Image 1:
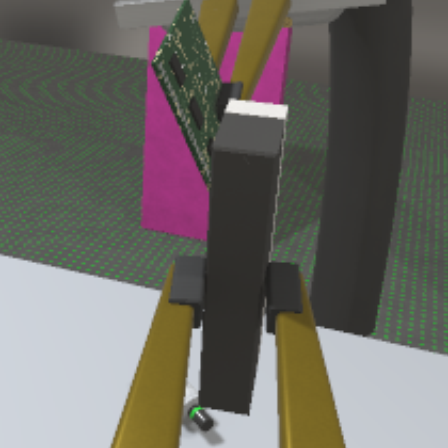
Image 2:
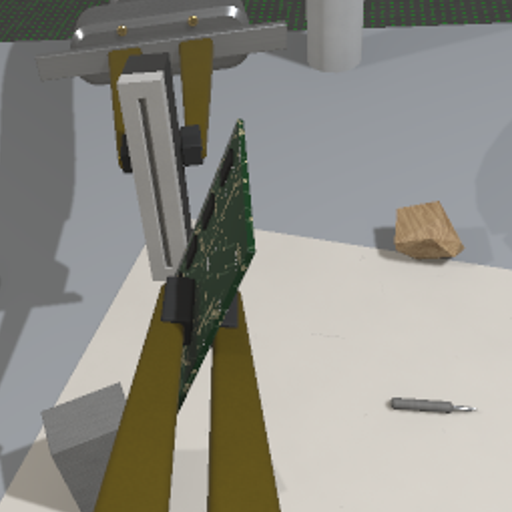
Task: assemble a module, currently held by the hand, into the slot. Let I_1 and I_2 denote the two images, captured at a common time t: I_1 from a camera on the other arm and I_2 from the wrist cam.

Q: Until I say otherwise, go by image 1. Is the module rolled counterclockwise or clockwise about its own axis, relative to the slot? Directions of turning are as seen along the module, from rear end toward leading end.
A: Clockwise

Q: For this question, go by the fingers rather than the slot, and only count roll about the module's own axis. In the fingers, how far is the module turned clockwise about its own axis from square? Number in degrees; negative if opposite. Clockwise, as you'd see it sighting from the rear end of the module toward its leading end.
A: 14

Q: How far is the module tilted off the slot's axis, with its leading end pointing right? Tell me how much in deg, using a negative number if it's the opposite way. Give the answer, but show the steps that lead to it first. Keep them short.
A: Leading end at (199, 165)
50 mm back along its center line: (218, 94)
If it were straight, that would be at (226, 95)
The difference has a component of 8.2 px left
At about 2.94 px/mm, that's 8.2 / 2.94 = 2.8 mm
Its rear end leans asin(2.8 / 50) = 3° that way, so its leading end points right
Final answer: 3
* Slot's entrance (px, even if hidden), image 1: (246, 239)
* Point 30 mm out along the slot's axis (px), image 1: (260, 181)
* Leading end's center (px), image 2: (201, 215)
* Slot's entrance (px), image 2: (156, 190)
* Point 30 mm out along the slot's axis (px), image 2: (143, 244)
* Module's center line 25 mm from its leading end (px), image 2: (200, 268)
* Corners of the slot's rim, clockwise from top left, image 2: (138, 102), (144, 101), (171, 266), (165, 266)
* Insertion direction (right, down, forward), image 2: [0.12, -0.57, 0.82]
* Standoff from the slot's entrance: 24.7 mm
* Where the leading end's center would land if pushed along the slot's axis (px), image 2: (206, 172)
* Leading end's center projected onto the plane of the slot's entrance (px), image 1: (180, 211)
